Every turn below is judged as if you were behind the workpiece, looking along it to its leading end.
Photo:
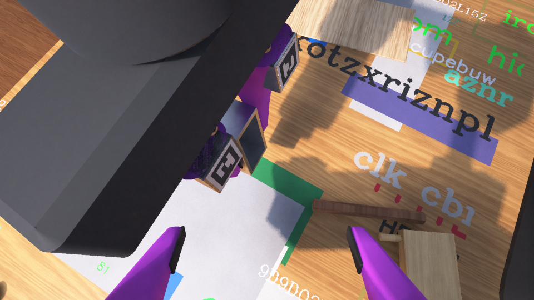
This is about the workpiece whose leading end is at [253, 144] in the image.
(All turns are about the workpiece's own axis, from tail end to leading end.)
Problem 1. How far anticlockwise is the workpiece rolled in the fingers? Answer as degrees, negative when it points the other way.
5

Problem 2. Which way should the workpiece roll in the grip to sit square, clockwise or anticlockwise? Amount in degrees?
clockwise, 5 degrees
